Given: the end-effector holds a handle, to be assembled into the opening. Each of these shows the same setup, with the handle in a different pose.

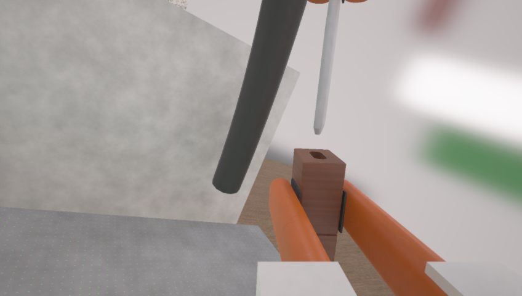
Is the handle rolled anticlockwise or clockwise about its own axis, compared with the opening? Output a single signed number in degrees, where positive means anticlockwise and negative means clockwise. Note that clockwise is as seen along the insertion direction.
-23

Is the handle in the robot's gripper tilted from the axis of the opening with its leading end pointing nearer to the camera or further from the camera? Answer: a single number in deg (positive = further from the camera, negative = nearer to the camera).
7

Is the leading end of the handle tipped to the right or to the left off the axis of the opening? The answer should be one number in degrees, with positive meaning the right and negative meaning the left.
-1

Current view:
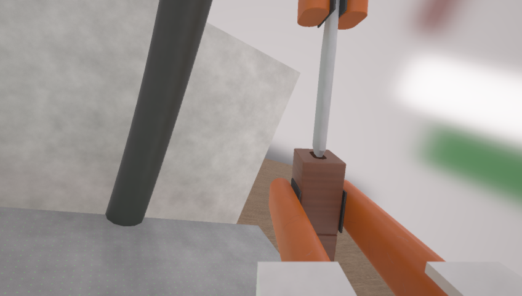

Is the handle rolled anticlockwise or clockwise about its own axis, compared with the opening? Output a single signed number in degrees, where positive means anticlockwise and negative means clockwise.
0

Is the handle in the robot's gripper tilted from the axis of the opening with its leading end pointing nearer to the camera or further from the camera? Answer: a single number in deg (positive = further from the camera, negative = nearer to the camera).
0

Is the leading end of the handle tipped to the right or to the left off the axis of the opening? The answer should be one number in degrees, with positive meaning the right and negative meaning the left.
0

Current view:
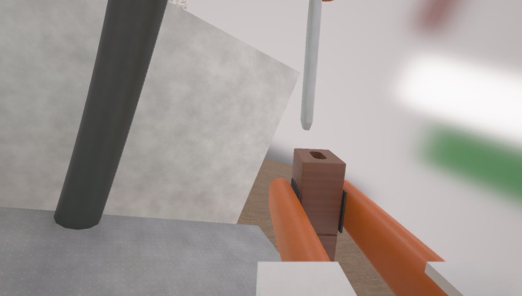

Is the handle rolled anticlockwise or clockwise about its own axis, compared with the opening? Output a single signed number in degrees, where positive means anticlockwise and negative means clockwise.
-1

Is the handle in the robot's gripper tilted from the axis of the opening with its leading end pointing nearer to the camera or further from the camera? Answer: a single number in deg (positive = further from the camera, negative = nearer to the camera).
0

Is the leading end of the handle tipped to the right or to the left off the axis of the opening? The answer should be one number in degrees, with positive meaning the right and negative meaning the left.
1
